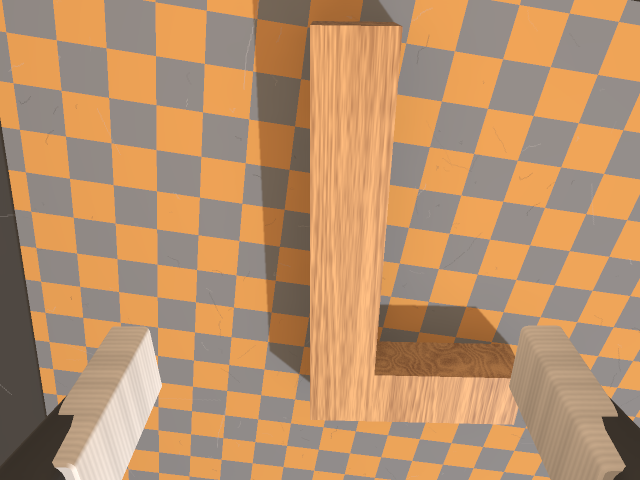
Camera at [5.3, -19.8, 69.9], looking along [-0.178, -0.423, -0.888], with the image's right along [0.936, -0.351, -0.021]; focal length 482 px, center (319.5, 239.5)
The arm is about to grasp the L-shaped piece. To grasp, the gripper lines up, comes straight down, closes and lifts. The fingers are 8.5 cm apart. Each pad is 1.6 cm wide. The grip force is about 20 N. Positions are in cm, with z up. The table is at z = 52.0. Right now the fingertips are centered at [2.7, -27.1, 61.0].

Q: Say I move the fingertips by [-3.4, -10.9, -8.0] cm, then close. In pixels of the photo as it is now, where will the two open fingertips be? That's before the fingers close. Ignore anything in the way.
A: [257, 427] and [430, 428]

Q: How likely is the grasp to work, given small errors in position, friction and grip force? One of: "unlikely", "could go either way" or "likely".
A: unlikely

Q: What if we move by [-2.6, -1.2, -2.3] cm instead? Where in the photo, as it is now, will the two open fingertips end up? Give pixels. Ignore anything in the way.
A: [125, 358] and [406, 358]

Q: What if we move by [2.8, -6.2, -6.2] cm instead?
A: [344, 348] and [559, 348]

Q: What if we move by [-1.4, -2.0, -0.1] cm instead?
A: [149, 425] and [473, 427]

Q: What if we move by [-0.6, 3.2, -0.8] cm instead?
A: [77, 236] and [450, 234]

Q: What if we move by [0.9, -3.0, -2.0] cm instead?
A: [253, 380] and [540, 380]

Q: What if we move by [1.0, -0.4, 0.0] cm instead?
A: [201, 358] and [559, 359]
